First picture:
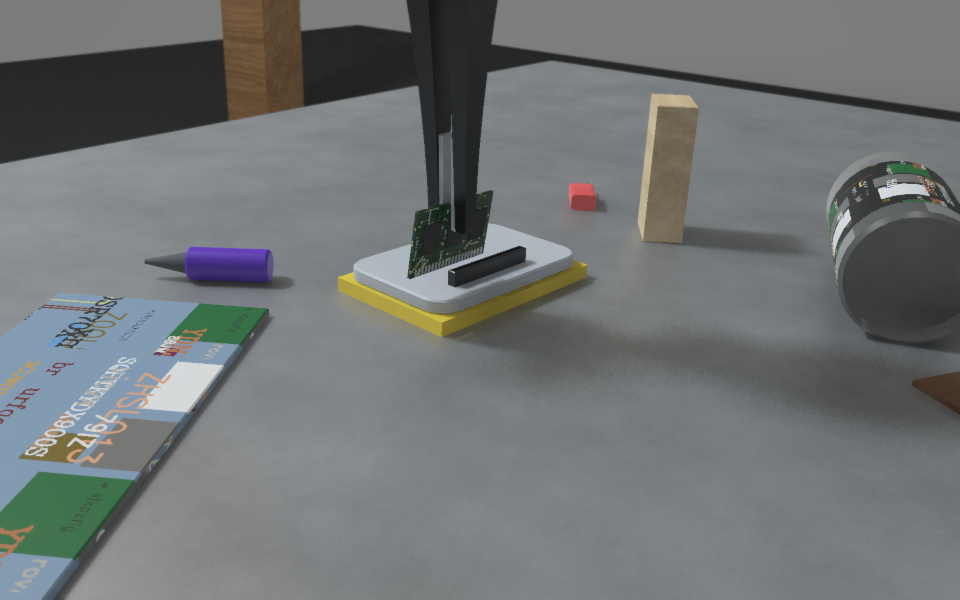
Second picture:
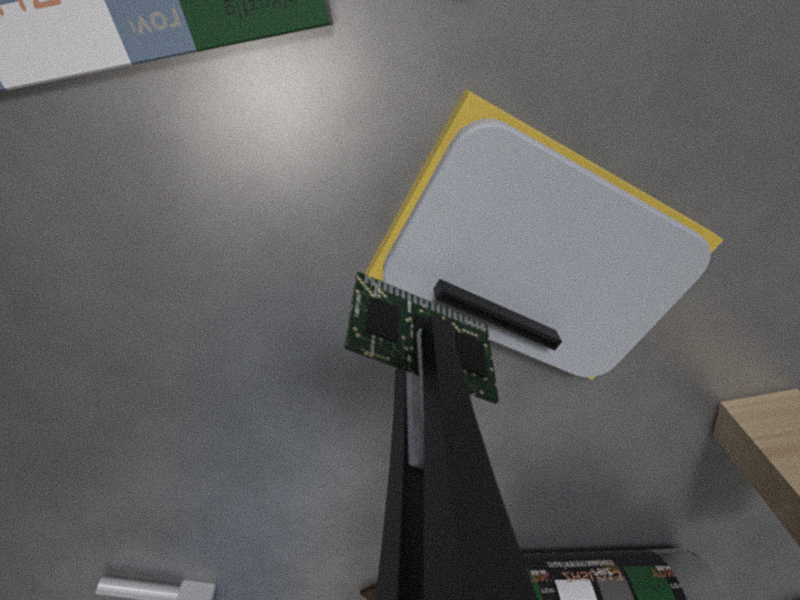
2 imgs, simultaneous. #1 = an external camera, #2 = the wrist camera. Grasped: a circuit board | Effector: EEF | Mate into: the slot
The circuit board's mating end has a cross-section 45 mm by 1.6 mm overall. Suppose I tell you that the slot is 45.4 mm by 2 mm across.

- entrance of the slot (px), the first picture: [488, 258]
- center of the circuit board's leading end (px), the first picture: [446, 265]
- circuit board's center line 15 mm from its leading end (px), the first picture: [451, 234]
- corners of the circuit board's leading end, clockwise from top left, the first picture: [407, 277], [480, 252], [482, 253], [410, 279]
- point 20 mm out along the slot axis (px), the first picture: [490, 216]
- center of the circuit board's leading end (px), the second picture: [424, 300]
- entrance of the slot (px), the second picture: [501, 322]
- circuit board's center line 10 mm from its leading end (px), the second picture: [424, 322]
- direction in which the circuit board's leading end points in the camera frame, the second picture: [0.03, -0.64, 0.76]
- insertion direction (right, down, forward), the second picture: [-0.04, -0.53, 0.84]
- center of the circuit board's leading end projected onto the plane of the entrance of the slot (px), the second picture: [422, 293]
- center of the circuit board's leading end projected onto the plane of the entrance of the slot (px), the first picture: [446, 274]
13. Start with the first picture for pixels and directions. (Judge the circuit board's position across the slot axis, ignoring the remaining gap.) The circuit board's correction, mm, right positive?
18 mm
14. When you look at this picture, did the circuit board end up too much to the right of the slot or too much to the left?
left
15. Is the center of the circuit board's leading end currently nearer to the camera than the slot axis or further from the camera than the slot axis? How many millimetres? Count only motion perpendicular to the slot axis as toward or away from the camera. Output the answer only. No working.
nearer, 22 mm
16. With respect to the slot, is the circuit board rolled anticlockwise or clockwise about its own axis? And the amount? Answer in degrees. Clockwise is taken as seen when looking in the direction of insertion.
anticlockwise, 1 degree
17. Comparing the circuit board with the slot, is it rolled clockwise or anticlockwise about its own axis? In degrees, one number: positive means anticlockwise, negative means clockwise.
1
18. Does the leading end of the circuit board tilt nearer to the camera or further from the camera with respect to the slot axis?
further
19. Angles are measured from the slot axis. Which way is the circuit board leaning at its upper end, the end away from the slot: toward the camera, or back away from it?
Toward the camera
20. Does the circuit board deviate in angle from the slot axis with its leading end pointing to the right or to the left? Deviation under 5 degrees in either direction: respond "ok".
left
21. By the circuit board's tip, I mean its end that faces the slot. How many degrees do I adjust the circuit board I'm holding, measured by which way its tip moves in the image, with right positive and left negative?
6°
